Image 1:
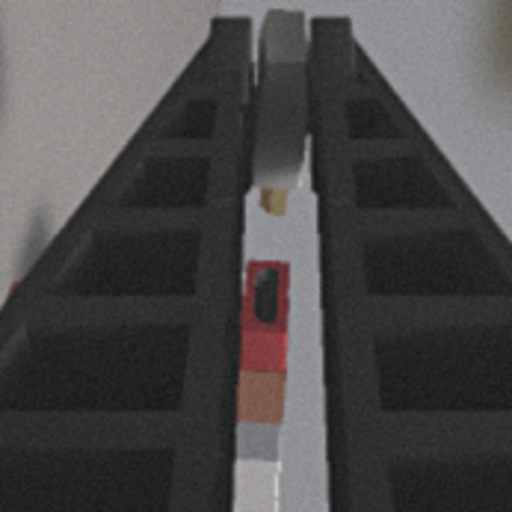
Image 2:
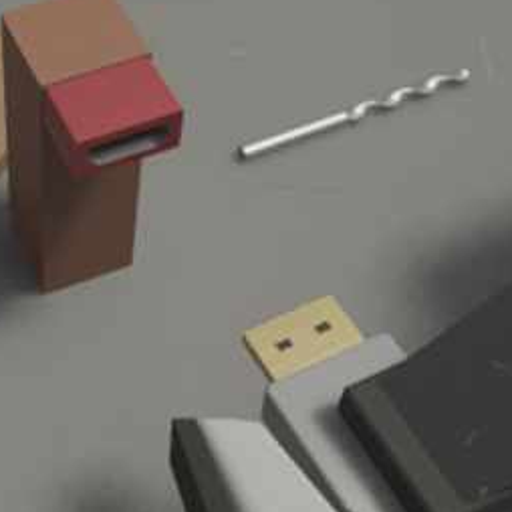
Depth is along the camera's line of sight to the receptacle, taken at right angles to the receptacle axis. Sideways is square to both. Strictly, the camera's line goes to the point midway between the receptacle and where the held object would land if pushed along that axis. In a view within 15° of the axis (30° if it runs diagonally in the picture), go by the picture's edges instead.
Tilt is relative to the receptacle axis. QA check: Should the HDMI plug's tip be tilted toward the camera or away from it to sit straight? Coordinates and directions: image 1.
The tip should be tilted 3° toward the camera.

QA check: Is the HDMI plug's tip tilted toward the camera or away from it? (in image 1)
The tip is tilted 3° away from the camera.

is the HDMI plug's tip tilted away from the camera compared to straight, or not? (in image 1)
yes

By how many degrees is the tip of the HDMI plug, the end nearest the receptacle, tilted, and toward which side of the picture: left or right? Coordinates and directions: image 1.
2° to the left

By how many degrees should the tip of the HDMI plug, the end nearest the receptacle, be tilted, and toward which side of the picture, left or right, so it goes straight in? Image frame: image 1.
2° to the right

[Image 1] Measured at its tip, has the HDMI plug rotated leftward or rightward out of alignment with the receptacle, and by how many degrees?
Leftward, 2°

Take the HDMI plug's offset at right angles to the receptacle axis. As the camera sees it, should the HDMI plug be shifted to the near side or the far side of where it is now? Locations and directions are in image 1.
the far side
